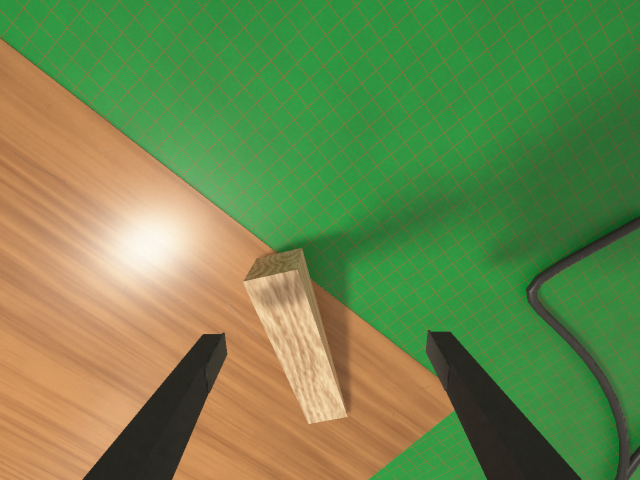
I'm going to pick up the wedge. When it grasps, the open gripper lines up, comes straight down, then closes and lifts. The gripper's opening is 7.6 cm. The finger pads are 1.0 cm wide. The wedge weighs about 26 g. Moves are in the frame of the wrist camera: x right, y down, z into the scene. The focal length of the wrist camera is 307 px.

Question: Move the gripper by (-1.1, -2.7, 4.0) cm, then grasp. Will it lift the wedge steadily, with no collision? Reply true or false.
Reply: true

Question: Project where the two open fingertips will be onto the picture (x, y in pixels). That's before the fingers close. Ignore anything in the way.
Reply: (229, 264) and (377, 262)

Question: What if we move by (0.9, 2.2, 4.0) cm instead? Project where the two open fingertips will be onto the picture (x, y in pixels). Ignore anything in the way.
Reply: (267, 360) and (416, 358)

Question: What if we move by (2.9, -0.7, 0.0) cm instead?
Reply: (301, 323) and (502, 321)
